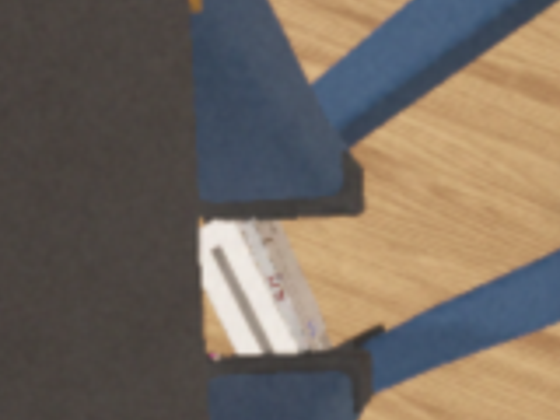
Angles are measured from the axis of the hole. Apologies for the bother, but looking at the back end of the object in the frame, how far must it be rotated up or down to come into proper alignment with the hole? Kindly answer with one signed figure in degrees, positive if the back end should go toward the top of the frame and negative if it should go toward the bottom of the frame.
+4°

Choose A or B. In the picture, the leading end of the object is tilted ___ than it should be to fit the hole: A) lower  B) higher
B

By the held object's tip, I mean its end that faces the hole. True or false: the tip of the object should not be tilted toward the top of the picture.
True

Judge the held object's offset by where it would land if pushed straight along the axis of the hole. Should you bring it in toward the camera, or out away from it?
Out away from it

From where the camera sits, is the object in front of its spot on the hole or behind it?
in front

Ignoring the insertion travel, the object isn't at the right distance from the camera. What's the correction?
Move it farther from the camera.

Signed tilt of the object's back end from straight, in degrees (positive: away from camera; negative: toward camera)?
-10°

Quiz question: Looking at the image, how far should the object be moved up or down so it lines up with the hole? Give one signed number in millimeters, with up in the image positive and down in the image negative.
-4 mm

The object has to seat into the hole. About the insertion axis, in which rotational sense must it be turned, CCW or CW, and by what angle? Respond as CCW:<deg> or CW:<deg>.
CCW:4

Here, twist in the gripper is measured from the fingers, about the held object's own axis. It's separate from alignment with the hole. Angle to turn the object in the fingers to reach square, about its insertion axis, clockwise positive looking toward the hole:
+21°
